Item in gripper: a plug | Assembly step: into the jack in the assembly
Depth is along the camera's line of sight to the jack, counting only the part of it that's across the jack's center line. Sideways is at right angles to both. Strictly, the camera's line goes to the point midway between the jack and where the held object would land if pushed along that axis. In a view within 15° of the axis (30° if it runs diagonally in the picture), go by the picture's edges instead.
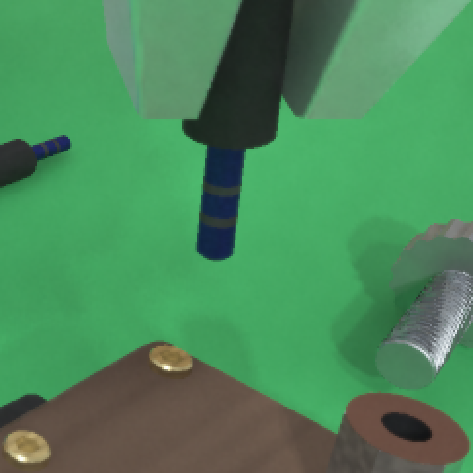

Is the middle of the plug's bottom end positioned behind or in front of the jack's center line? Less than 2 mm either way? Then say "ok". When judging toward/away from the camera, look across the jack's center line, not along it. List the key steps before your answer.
Lower end at [214, 254], jack at [406, 427]
Gap along the axis ≈ 7.2 mm
Pushed straight in, it lands at [201, 313]
Its miss has a component of 50.7 px away from the viewer
Scale that way ≈ 5.53 px/mm
Offset = 50.7 / 5.53 = 9.2 mm
Final answer: Behind
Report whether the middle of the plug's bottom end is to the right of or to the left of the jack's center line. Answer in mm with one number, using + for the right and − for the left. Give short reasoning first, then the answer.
Lower end at [214, 254], jack at [406, 427]
Gap along the axis ≈ 7.2 mm
Pushed straight in, it lands at [201, 313]
Its miss has a component of 226.1 px to the left
Scale that way ≈ 11.67 px/mm
Offset = 226.1 / 11.67 = 19.4 mm
Final answer: -19.4
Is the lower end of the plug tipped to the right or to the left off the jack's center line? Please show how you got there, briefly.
Lower end at [214, 254]
20 mm back along its center line: [234, 72]
If it were straight, that would be at [253, 71]
The difference has a component of 17.3 px to the left
At about 11.53 px/mm, that's 17.3 / 11.53 = 1.5 mm
Its top leans asin(1.5 / 20) = 4° that way, so its lower end points to the right
Final answer: Right
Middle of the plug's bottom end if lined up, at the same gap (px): [428, 361]
